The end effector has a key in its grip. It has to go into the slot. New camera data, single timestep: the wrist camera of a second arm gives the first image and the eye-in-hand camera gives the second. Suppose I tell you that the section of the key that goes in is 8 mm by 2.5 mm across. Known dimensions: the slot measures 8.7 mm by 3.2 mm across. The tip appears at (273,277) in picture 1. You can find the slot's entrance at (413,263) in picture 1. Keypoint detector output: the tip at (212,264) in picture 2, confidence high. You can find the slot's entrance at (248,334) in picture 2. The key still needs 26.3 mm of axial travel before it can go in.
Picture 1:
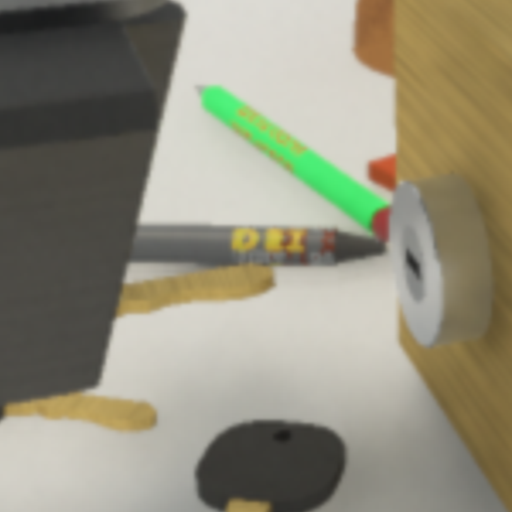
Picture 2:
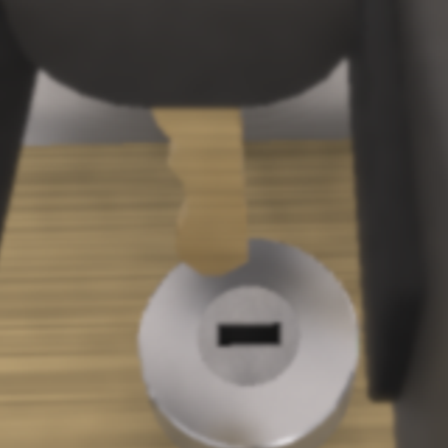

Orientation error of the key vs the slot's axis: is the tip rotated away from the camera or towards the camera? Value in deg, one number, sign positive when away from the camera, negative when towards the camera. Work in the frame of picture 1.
0.0
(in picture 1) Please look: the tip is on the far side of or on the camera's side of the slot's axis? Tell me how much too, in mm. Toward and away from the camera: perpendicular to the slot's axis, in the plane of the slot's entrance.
4.7 mm to the camera's side
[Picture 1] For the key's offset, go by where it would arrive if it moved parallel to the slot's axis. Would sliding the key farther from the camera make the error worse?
No
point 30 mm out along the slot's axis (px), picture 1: (248,291)
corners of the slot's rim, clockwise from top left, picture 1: (405,245), (420,265), (421,282), (406,261)
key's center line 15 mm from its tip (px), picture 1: (186,291)
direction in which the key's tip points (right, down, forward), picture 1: [0.93, -0.08, 0.35]
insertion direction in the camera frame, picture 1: [0.93, -0.08, 0.35]
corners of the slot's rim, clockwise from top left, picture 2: (216,324), (280,322), (281,345), (216,346)
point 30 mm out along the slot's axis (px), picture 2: (242,219)
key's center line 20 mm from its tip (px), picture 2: (201,164)
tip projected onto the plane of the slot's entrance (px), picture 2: (222,360)
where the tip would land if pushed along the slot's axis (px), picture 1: (419,253)
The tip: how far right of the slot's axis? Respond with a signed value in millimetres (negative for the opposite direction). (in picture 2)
-3.7
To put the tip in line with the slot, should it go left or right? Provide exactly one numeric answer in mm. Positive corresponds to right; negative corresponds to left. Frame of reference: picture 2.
3.7
